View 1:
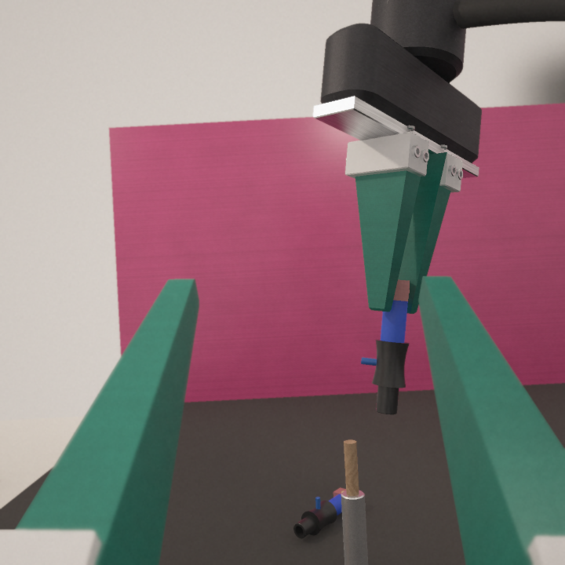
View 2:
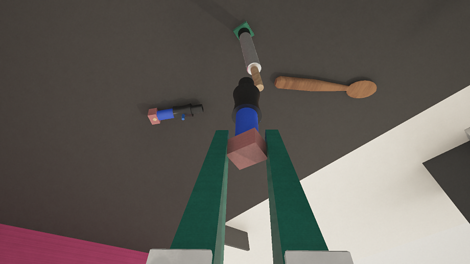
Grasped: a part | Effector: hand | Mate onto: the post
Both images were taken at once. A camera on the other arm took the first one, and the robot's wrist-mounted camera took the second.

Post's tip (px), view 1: (350, 441)
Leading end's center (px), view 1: (386, 412)
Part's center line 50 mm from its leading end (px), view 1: (394, 314)
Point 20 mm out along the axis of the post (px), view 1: (348, 402)
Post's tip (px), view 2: (259, 88)
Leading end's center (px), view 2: (246, 83)
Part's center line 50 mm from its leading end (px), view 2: (246, 132)
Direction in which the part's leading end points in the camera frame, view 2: [0.03, -0.65, 0.76]
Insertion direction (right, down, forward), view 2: [-0.10, -0.71, 0.70]
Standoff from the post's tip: 14.6 mm
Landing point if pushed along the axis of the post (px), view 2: (243, 72)
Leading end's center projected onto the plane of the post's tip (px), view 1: (387, 440)
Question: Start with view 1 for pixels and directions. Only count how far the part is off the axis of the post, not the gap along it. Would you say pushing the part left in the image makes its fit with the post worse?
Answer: No
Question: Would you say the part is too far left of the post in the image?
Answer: No
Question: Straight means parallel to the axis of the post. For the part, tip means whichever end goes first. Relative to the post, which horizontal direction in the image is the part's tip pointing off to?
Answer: Left
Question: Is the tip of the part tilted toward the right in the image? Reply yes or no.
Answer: no
